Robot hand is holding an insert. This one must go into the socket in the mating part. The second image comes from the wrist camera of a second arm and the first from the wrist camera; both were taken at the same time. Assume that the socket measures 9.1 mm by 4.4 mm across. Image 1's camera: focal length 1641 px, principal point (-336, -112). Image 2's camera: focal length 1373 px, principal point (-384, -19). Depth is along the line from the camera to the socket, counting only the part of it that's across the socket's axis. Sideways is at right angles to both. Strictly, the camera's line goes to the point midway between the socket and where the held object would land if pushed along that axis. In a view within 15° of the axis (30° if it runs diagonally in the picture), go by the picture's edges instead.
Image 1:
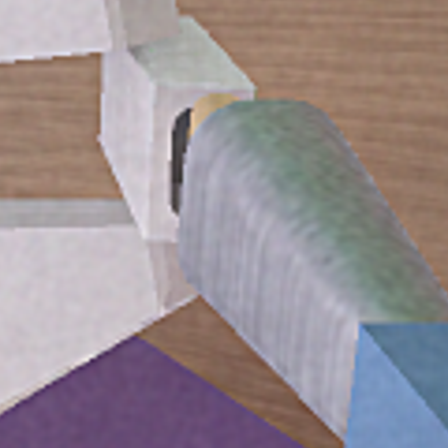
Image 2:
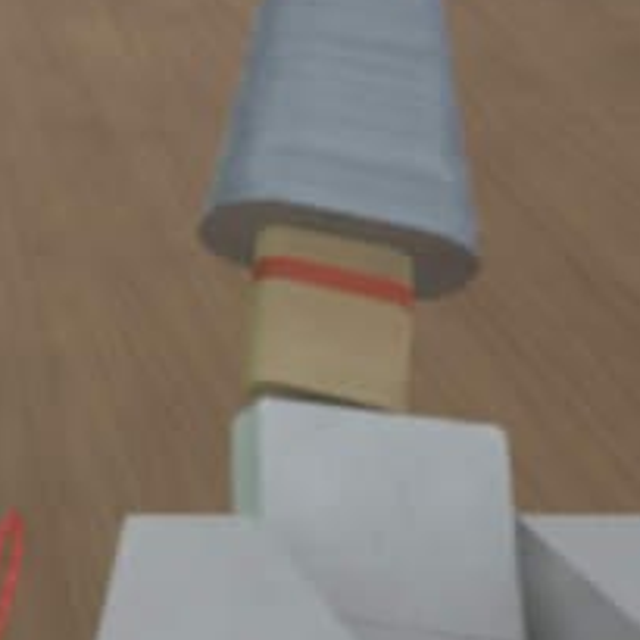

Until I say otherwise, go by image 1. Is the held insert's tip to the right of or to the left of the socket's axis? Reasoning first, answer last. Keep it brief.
Tip at (213, 144), socket at (200, 164)
Gap along the axis ≈ 0.8 mm
Pushed straight in, it lands at (211, 142)
Its miss has a component of 10.6 px to the right
Scale that way ≈ 13.43 px/mm
Offset = 10.6 / 13.43 = 0.8 mm
Answer: right

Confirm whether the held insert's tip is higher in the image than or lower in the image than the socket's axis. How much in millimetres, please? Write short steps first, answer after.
Tip at (213, 144), socket at (200, 164)
Gap along the axis ≈ 0.8 mm
Pushed straight in, it lands at (211, 142)
Its miss has a component of 22.9 px toward the top of the picture
Scale that way ≈ 12.63 px/mm
Offset = 22.9 / 12.63 = 1.8 mm
Answer: 1.8 mm higher

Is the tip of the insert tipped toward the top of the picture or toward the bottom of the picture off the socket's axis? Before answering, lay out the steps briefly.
Tip at (213, 144)
30 mm back along its center line: (378, 350)
If it were straight, that would be at (310, 282)
The difference has a component of 67.4 px toward the bottom of the picture
At about 16.4 px/mm, that's 67.4 / 16.4 = 4.1 mm
Its back end leans asin(4.1 / 30) = 8° that way, so its tip points toward the top of the picture
Answer: up

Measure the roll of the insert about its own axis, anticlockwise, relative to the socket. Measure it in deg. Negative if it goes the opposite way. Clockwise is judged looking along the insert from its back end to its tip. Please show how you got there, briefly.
Across its tip, its midline runs from (188, 144) to (239, 144)
Matched to the socket, that would run from (188, 144) to (239, 145)
So it's rolled about 0°
Answer: 0

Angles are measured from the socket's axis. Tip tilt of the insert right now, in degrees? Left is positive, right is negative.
+8°
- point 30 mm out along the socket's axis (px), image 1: (292, 306)
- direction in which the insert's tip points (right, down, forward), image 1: [0.00, -0.25, 0.97]
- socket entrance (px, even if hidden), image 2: (360, 420)
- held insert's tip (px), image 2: (322, 404)
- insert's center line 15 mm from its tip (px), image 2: (337, 182)
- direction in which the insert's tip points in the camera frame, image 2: [-0.31, 0.82, -0.48]
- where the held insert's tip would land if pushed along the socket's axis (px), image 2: (323, 418)

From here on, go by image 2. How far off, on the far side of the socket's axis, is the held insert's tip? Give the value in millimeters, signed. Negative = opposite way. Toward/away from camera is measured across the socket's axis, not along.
0.3
